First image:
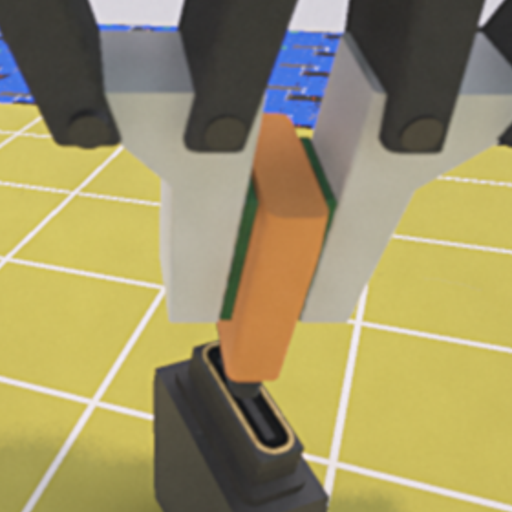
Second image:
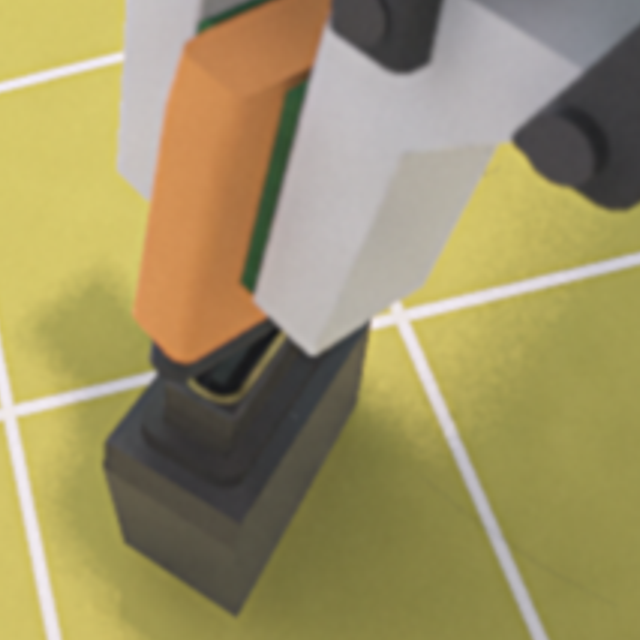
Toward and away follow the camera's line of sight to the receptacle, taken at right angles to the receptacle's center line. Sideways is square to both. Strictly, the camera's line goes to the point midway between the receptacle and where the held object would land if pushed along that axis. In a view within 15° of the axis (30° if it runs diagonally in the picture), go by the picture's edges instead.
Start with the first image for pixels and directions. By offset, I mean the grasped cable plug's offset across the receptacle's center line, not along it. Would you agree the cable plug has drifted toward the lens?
No

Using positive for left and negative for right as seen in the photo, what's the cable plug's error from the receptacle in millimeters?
+3.8 mm

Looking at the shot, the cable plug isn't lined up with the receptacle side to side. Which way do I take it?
Right

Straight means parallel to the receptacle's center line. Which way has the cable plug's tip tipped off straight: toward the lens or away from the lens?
Away from the lens, by 2°.

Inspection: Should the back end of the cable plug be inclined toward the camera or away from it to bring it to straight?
The back end should be inclined 2° away from the camera.

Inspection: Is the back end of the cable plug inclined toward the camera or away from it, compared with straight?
The back end is inclined 2° toward the camera.

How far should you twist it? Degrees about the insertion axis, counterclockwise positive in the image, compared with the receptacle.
+19

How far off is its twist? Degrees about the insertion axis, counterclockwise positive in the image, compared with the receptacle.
-19

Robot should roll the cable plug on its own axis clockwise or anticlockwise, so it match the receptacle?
anticlockwise
